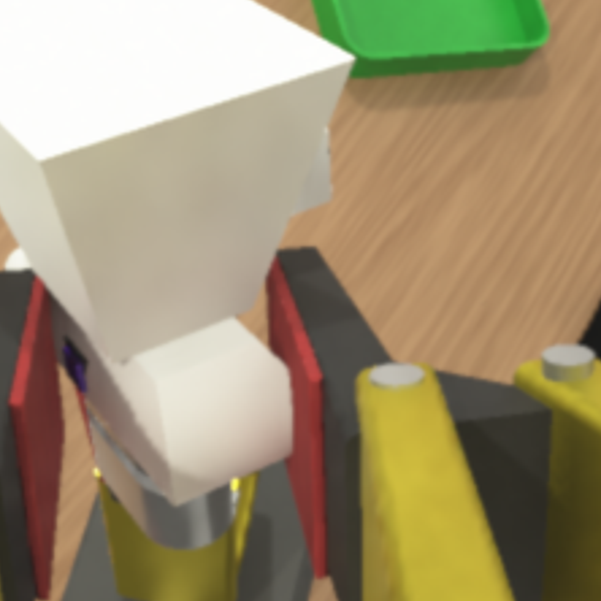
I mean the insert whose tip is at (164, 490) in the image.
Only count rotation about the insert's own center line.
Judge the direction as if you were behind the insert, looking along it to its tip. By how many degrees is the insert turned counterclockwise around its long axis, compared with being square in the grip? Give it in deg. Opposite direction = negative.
25
